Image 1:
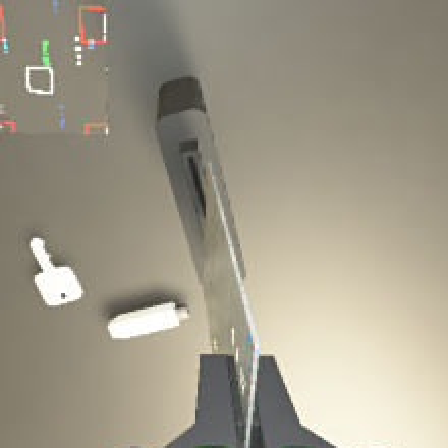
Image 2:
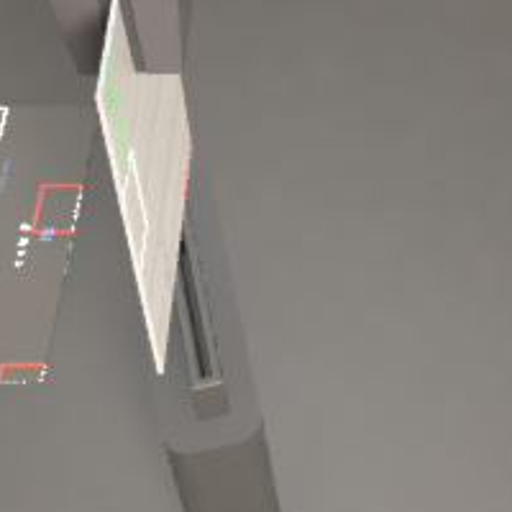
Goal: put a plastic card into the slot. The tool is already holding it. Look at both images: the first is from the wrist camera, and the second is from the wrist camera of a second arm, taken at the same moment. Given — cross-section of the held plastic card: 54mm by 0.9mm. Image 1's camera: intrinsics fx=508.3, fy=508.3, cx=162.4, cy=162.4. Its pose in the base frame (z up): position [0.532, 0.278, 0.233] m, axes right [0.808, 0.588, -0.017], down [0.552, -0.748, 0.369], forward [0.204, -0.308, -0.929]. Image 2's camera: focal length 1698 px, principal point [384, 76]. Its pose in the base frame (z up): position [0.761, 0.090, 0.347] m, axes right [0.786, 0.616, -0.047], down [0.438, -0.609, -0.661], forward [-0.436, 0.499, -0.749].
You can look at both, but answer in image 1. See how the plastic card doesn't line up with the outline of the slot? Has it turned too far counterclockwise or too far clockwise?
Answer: clockwise

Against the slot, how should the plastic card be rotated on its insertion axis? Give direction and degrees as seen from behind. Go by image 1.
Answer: Anticlockwise 15°

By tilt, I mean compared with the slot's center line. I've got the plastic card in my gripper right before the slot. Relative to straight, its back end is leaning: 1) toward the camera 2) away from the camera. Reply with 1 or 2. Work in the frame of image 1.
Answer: 2

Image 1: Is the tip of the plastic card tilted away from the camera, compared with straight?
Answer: No

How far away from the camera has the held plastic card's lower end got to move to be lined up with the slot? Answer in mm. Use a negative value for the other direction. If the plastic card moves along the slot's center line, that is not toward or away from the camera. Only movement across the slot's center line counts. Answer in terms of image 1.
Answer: 0.2

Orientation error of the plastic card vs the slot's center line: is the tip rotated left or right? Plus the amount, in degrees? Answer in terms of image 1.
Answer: left, 2 degrees

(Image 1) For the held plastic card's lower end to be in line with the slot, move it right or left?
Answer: right

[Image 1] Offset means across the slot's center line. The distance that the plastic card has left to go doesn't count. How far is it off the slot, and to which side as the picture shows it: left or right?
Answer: 1.2 mm to the left
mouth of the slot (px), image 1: [208, 225]
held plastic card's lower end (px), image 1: [205, 228]
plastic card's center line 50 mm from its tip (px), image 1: [224, 324]
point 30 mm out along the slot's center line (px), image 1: [215, 271]
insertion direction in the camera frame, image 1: [0.02, -0.37, 0.93]
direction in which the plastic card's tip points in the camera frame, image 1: [-0.02, -0.41, 0.91]
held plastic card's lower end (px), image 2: [175, 254]
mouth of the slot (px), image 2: [183, 261]
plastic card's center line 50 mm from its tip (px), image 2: [146, 101]
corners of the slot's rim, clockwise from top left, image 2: [160, 162], [167, 161], [208, 371], [200, 372]
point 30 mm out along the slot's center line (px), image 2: [161, 169]
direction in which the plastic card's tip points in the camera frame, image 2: [0.01, 0.63, 0.78]
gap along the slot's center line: 2.3 mm
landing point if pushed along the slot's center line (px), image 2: [177, 261]
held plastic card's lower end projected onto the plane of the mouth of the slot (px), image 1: [205, 225]

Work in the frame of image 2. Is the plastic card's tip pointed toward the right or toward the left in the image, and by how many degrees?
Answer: Toward the left, 2°

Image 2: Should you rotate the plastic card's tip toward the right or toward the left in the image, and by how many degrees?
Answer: Toward the right, 2°
